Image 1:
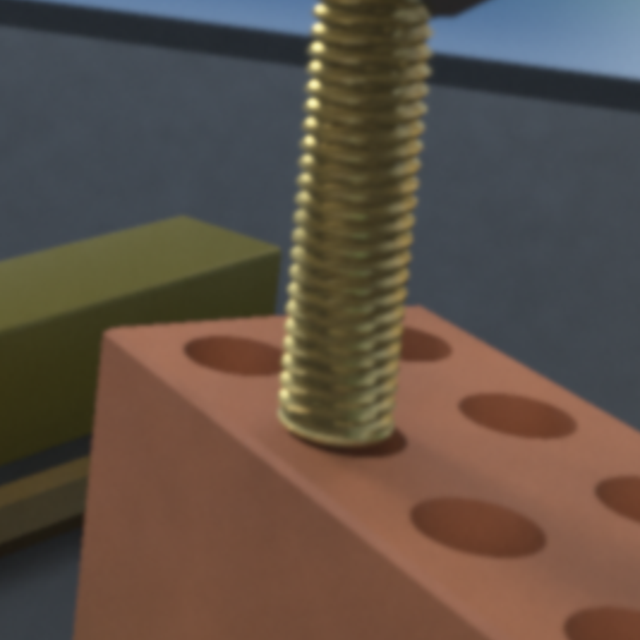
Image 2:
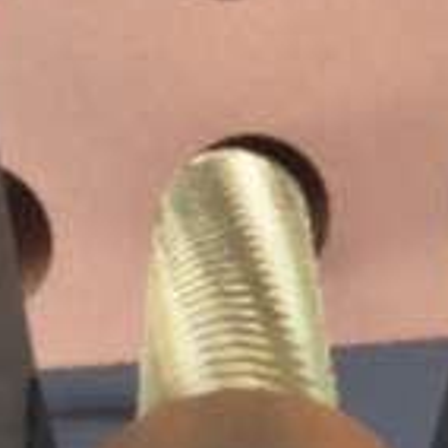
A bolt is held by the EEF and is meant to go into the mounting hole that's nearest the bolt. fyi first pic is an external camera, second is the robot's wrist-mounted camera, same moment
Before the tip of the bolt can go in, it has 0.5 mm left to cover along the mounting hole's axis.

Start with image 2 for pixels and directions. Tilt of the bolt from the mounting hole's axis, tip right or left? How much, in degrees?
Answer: 1 degree left

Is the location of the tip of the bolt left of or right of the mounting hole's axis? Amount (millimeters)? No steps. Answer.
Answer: 2 mm left

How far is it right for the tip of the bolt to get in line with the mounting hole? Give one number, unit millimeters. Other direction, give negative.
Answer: 2

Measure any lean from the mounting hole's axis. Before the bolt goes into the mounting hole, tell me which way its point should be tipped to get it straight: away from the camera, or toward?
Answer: Away

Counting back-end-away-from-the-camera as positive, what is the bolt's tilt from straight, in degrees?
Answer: 2 degrees

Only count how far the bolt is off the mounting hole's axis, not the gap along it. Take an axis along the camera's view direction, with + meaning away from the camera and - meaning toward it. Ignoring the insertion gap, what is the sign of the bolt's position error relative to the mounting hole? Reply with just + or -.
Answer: +
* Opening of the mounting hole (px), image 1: (346, 432)
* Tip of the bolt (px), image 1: (334, 423)
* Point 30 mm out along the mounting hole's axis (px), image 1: (372, 220)
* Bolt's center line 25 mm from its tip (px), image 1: (351, 249)
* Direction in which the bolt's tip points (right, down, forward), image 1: [-0.05, 0.97, 0.22]
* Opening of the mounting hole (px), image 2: (250, 216)
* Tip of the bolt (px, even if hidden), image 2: (231, 224)
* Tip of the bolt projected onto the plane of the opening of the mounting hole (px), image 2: (231, 223)
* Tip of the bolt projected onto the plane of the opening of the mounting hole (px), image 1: (334, 427)
